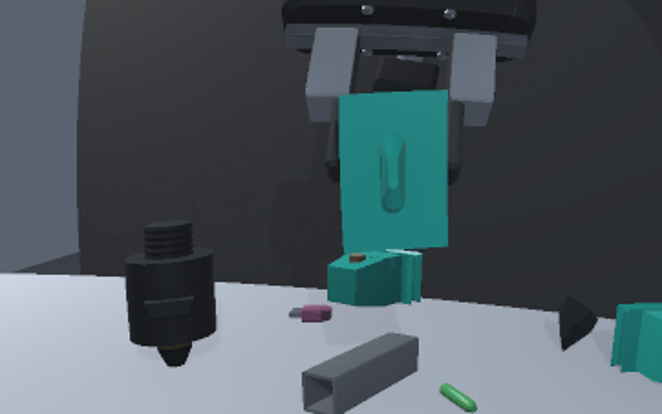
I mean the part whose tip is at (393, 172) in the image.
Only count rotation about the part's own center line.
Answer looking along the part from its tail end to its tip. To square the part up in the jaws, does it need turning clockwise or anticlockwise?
anticlockwise

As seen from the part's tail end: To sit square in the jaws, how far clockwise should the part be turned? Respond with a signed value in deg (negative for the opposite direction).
-5

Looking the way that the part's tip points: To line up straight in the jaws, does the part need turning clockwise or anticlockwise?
anticlockwise
